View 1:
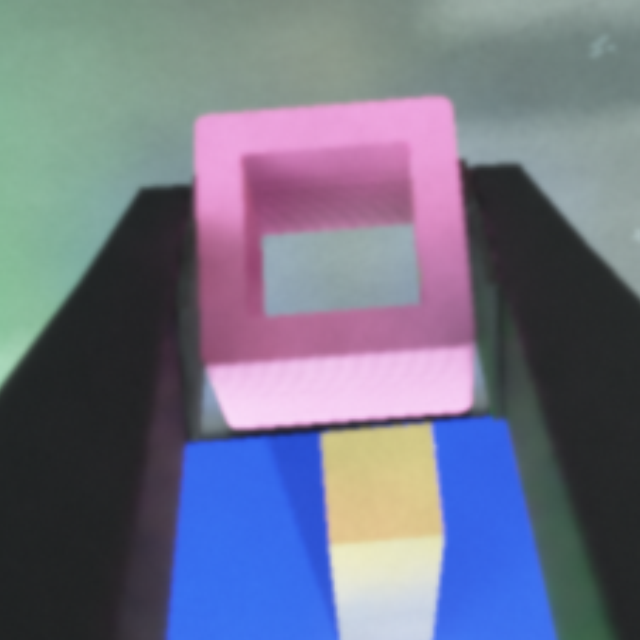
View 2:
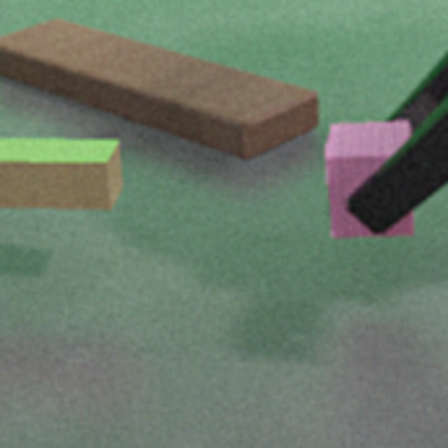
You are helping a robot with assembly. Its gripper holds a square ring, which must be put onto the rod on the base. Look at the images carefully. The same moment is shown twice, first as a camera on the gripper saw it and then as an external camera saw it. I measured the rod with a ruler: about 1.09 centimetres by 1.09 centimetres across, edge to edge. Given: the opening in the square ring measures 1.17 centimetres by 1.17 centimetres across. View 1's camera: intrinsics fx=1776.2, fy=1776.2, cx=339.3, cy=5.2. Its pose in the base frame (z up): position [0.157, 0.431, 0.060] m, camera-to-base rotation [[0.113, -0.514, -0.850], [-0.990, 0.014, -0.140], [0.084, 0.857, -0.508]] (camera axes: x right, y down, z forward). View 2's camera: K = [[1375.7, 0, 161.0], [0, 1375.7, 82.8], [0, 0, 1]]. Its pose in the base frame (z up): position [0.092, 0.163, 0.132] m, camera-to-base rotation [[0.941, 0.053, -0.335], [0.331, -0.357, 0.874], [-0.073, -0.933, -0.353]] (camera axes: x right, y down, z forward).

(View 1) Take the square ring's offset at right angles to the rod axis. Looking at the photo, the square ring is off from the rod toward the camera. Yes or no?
No
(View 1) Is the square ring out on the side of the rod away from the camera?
Yes
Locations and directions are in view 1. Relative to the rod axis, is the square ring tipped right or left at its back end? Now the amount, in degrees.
1.7° left
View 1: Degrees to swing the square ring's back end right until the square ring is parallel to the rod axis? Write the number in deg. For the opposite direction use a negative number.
1.7
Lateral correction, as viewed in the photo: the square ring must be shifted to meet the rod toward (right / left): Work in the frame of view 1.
Right
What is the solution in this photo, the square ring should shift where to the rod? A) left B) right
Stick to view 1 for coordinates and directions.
B
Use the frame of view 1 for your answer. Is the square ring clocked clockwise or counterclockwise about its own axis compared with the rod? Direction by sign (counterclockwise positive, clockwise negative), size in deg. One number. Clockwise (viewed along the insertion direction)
-1.3
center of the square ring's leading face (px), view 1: (342, 302)
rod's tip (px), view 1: (381, 483)
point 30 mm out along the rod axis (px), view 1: (380, 382)
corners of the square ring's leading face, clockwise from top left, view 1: (220, 201), (450, 183), (472, 411), (228, 430)
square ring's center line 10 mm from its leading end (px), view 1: (335, 258)
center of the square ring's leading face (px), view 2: (331, 180)
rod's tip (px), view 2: (114, 175)
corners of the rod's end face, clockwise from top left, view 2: (118, 140), (122, 187), (110, 210), (106, 162)
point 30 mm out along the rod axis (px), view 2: (257, 177)
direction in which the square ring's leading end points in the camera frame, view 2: [-0.98, 0.05, 0.20]
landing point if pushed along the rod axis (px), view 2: (118, 176)
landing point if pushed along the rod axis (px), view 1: (352, 470)
